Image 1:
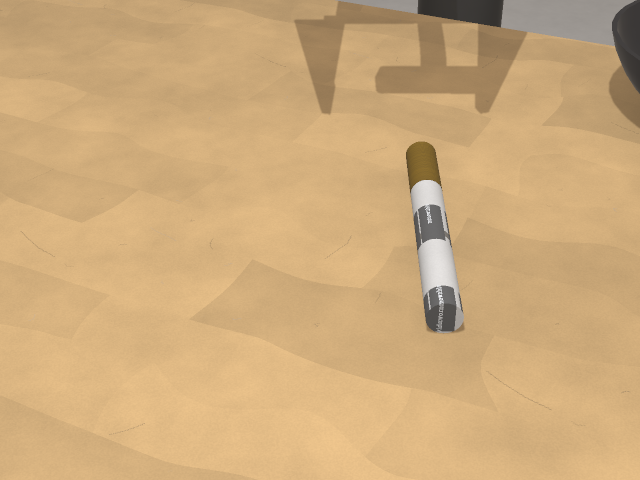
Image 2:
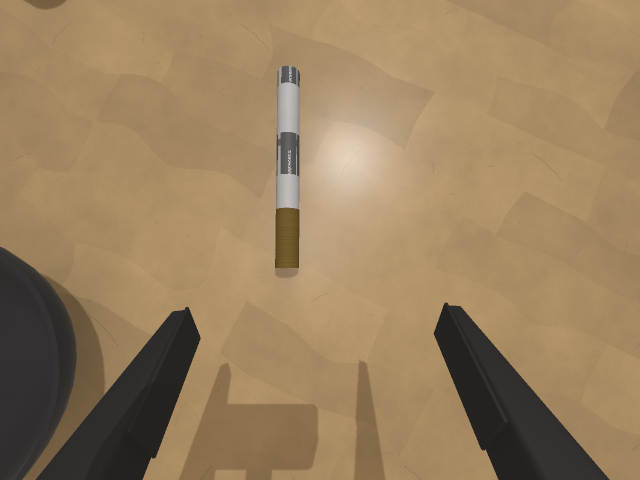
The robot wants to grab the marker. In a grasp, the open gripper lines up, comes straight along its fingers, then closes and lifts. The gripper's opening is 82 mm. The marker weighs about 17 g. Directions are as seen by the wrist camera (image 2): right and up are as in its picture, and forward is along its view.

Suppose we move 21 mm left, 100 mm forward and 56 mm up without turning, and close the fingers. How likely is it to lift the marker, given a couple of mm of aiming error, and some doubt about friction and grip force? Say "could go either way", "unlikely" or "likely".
likely

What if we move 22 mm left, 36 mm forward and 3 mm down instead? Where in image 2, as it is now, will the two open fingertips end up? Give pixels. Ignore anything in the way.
(181, 305) and (358, 302)

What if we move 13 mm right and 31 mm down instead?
(233, 416) and (476, 410)
